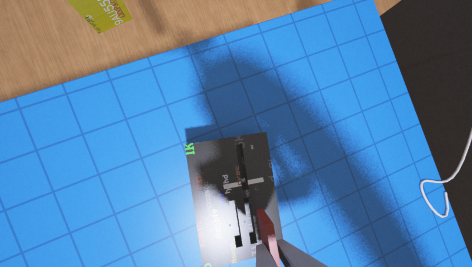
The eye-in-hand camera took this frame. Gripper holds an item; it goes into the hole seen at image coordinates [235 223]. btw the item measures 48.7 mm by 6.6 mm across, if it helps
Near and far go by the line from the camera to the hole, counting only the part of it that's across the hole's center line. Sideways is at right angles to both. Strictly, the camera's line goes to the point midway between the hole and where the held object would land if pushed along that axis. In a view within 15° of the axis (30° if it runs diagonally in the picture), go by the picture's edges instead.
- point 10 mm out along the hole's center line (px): [237, 227]
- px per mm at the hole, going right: 1.0
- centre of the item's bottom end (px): [263, 233]
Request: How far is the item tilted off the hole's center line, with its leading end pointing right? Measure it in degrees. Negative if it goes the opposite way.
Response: 3
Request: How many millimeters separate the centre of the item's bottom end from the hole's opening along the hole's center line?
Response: Can't tell exactly at this size: roughly 0 to 24 mm. A closer look would settle it.
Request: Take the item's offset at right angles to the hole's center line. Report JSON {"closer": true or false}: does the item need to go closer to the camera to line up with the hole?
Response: {"closer": true}
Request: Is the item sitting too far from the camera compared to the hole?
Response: Yes
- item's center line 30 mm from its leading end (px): [272, 250]
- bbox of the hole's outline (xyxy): [228, 200, 242, 247]
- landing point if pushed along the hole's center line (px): [258, 225]
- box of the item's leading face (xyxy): [256, 208, 271, 259]
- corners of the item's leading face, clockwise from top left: [256, 209], [262, 208], [271, 257], [265, 259]
